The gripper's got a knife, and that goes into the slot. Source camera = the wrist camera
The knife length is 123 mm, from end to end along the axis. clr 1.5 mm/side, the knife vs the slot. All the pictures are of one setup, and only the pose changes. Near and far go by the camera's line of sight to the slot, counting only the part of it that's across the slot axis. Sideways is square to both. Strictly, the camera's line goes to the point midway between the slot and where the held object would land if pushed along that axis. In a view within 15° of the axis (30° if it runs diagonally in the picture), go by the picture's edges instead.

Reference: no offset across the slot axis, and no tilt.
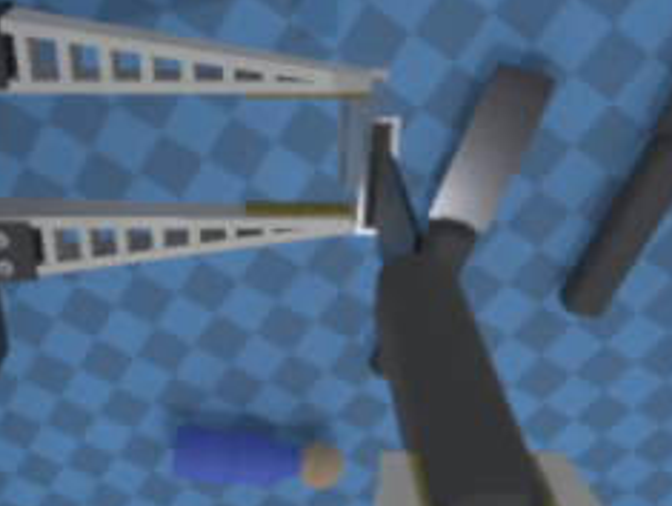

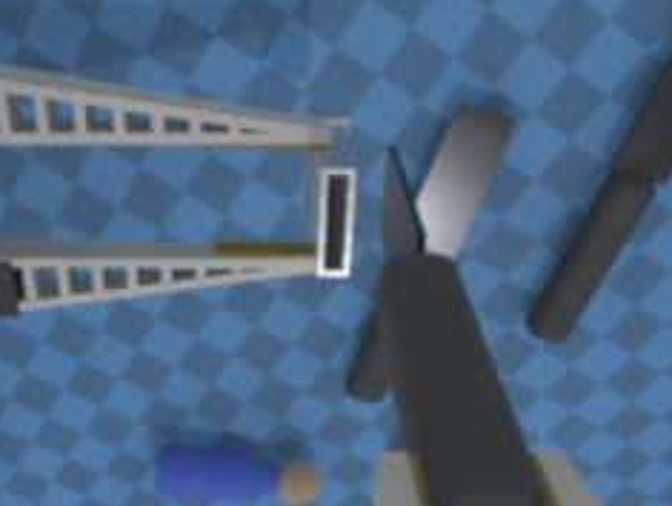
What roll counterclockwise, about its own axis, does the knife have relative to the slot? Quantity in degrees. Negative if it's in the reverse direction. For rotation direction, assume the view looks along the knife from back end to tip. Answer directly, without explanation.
0.0
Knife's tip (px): (385, 184)
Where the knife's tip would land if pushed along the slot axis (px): (379, 168)
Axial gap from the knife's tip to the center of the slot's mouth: 11.2 mm

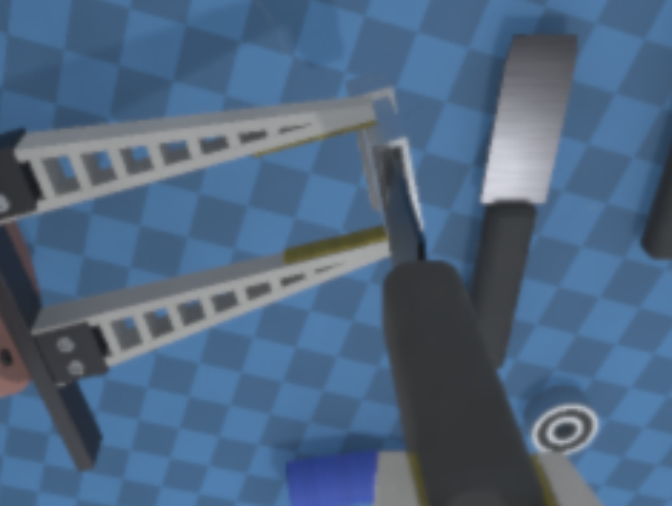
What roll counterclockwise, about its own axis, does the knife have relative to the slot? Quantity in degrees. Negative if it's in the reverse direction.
-12.1
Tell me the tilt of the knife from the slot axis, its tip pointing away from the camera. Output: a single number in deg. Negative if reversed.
2.1
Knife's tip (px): (391, 197)
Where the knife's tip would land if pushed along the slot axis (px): (390, 197)
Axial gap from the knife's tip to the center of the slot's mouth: 0.4 mm

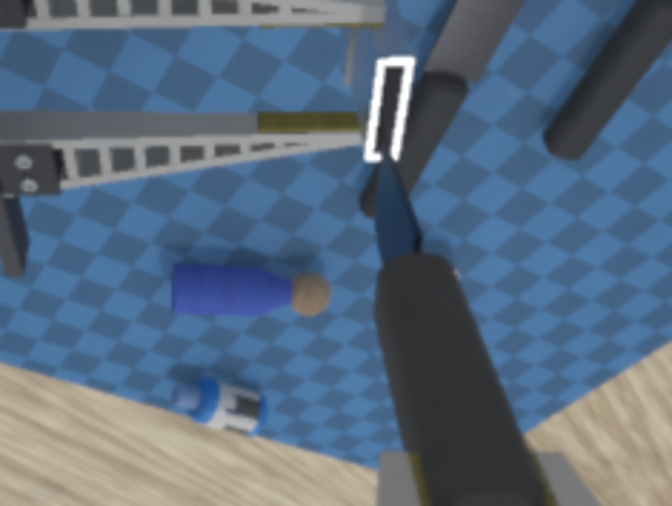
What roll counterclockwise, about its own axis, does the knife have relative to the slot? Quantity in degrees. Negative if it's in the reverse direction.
0.0
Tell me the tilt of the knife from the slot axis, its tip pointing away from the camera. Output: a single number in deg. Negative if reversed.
18.4
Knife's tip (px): (379, 185)
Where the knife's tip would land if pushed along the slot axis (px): (364, 112)
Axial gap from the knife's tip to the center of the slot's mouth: 28.5 mm

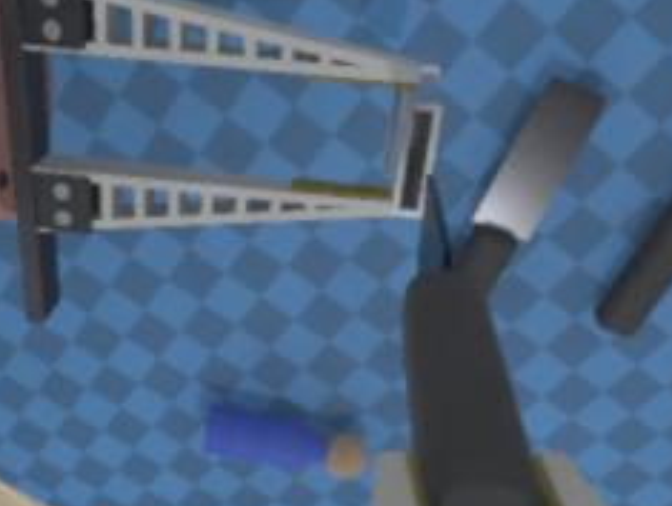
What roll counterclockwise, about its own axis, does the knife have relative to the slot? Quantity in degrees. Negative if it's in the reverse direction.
3.4
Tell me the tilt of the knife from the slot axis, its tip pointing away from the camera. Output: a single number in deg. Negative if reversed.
1.9
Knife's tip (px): (423, 214)
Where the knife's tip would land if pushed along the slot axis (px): (420, 185)
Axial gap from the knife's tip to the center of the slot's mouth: 21.0 mm

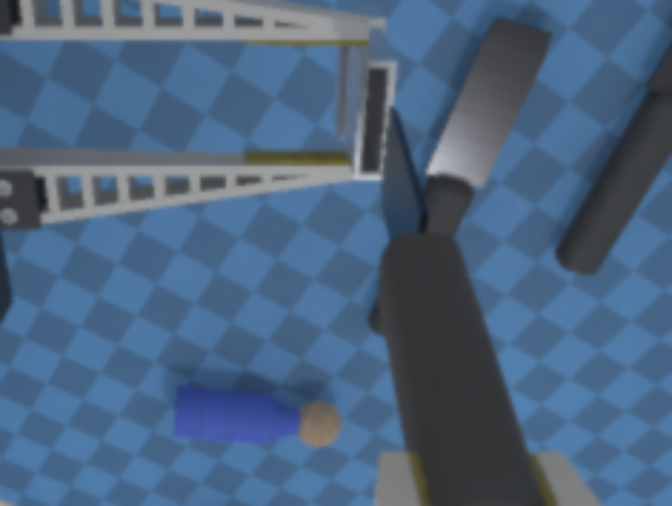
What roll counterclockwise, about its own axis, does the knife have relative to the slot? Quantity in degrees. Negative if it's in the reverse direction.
0.0
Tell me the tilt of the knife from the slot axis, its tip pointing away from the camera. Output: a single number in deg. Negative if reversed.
-3.2
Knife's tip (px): (386, 147)
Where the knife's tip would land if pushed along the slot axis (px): (378, 123)
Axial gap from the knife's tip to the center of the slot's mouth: 17.3 mm

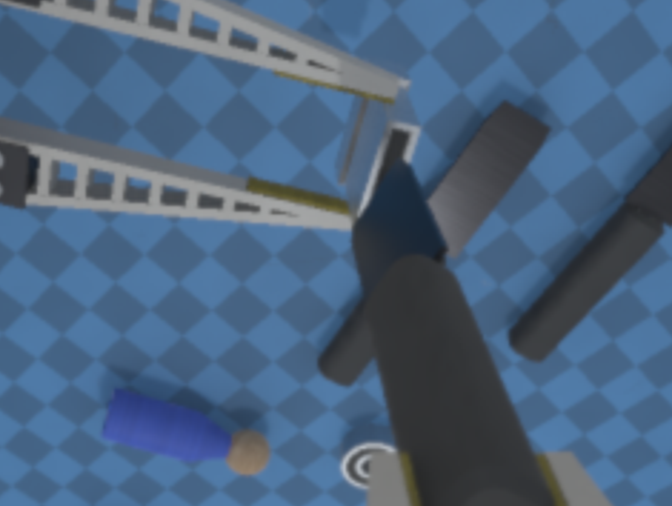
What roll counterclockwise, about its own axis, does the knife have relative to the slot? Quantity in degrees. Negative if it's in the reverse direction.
-17.4
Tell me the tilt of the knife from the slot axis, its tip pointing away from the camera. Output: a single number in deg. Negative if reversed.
0.8
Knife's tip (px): (376, 192)
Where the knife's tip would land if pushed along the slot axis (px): (373, 179)
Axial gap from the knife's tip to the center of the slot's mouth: 8.9 mm

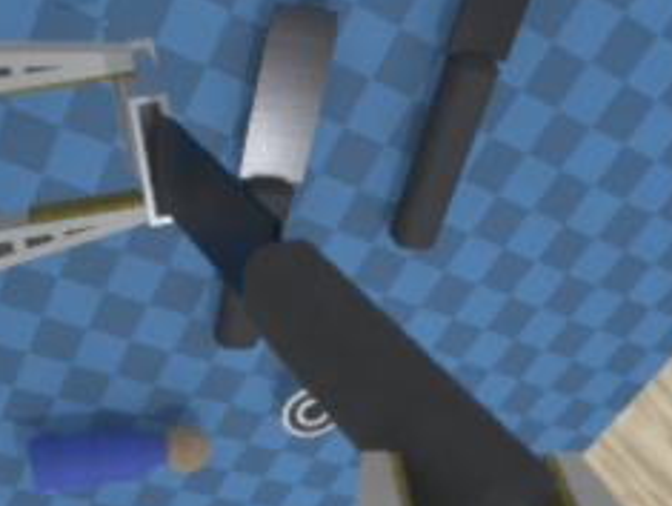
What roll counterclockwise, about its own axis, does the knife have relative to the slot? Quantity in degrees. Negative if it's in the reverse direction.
-5.5
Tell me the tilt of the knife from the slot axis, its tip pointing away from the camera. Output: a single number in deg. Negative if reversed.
-7.1
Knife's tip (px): (158, 155)
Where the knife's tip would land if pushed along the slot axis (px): (157, 153)
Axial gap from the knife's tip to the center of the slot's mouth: 0.8 mm
